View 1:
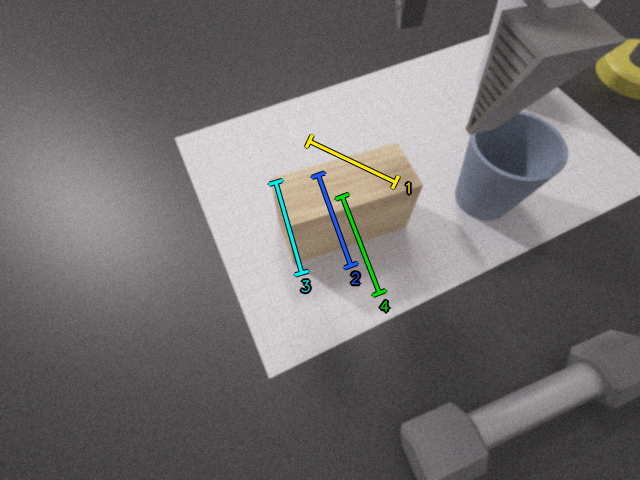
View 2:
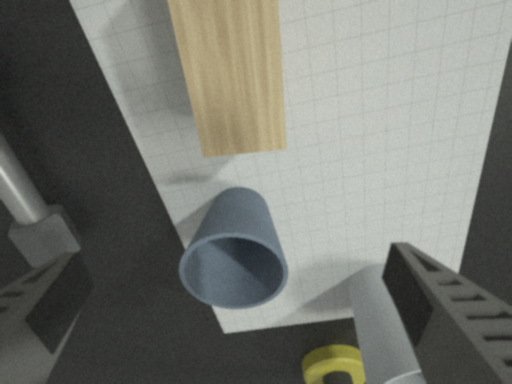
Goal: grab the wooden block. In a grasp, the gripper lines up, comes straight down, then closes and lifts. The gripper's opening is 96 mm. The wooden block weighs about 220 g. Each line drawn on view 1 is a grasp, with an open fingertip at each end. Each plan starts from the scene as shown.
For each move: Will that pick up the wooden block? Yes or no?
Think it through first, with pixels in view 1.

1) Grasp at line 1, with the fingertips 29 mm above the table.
Open fingertips: (309, 141) and (395, 182)
Way in: a finger hits the wooden block at (404, 154).
Answer: No

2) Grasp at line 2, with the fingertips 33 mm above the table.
Open fingertips: (318, 175) and (350, 265)
Way in: clear.
The fingers overlap it by 34 mm from their tips.
Width at the pads: 49 mm
Once gripped, the pads press on it about 5° from head-on.
Weight: about 220 g
Center of mass: (343, 205), 13 mm horizontally from the middle of where it's gripped
The pads can hold that.
Answer: Yes

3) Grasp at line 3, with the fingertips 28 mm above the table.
Open fingertips: (275, 182) and (301, 273)
Way in: clear.
The fingers overlap it by 39 mm from their tips.
Width at the pads: 48 mm
Once gripped, the pads press on it head-on.
Weight: about 220 g
Center of mass: (343, 205), 54 mm horizontally from the middle of where it's gripped
The pads can hold that.
Answer: Yes
